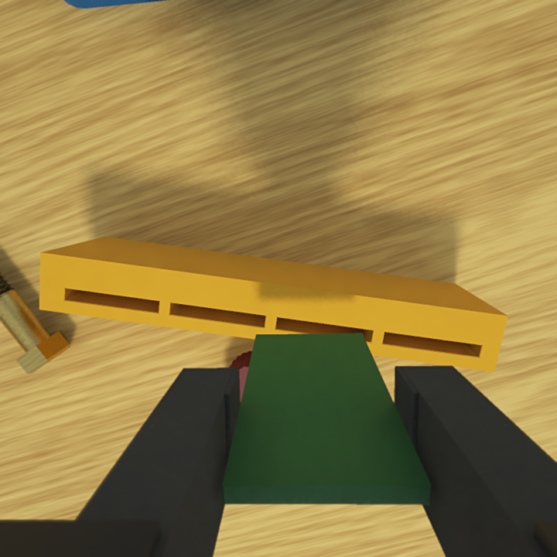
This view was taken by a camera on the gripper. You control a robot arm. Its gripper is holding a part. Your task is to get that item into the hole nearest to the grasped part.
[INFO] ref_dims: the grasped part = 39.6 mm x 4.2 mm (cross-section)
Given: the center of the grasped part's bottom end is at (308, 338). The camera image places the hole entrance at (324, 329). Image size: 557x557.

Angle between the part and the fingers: 5 deg
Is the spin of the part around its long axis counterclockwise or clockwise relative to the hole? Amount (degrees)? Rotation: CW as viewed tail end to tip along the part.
9 deg counterclockwise
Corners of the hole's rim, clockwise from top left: (276, 317), (373, 330), (371, 342), (275, 329)
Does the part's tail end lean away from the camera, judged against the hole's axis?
Yes
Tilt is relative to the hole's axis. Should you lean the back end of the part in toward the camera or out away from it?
toward
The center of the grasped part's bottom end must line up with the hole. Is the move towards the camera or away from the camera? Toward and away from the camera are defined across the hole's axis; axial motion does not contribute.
Away
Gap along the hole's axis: 19.7 mm
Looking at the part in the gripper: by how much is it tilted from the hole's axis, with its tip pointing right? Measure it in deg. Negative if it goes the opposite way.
-1
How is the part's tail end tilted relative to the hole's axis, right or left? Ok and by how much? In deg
1 deg right
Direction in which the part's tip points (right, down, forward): [0.03, -0.23, 0.97]
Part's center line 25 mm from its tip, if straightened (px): (310, 365)
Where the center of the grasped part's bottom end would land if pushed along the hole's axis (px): (307, 322)
